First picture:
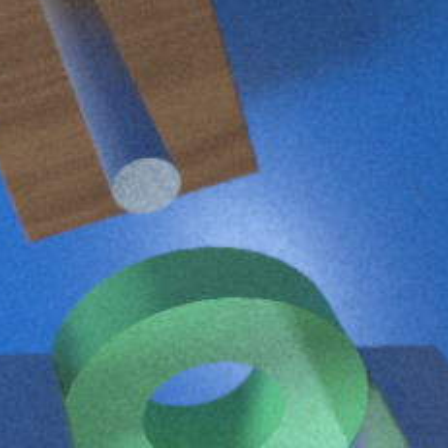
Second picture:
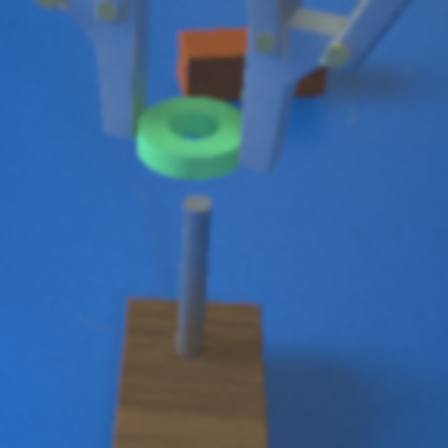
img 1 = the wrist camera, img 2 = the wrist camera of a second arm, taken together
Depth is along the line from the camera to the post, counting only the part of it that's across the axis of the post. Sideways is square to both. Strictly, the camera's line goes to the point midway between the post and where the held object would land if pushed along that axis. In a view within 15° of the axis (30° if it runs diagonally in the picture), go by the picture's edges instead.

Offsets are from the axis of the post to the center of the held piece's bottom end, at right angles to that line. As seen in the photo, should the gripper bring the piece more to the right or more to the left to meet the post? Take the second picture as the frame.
It should bring it more to the right.
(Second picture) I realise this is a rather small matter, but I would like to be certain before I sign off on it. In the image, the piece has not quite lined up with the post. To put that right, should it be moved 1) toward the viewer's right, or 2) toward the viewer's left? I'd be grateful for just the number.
1
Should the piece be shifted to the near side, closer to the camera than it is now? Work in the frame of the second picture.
No
